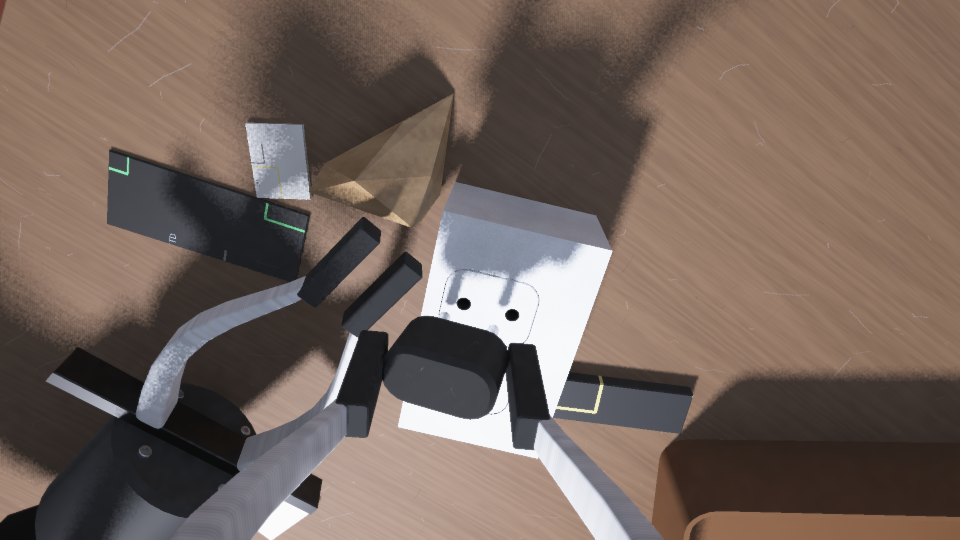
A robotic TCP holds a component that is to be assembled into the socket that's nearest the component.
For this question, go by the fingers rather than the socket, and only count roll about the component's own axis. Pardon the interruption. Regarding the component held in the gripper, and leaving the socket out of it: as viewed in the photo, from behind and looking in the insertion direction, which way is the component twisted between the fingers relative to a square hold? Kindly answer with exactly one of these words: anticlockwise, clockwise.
clockwise
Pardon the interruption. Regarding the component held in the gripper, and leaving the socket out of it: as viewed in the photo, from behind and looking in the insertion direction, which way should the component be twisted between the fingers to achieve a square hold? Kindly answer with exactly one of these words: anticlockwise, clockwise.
anticlockwise
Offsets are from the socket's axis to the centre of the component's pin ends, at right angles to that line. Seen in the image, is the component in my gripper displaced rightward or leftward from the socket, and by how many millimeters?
Leftward, 6.4 mm
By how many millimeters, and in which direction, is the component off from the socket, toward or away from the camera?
3.6 mm away from the camera
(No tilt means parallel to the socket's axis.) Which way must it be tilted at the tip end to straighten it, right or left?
left
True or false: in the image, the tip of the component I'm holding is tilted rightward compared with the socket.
True
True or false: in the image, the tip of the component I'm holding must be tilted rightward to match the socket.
False
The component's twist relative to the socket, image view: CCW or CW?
CCW
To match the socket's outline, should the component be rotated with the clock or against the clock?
with
